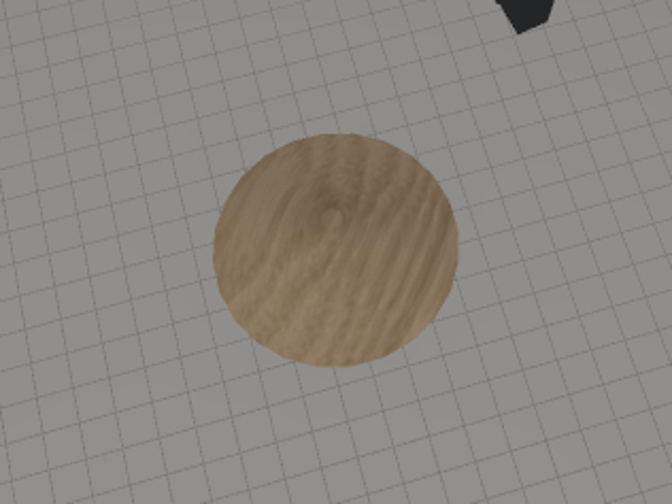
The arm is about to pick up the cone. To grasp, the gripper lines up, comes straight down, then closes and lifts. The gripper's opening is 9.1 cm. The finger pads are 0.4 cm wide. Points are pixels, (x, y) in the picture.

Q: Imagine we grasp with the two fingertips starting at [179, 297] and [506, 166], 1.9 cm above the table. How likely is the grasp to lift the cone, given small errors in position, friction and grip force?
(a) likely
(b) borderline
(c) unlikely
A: c
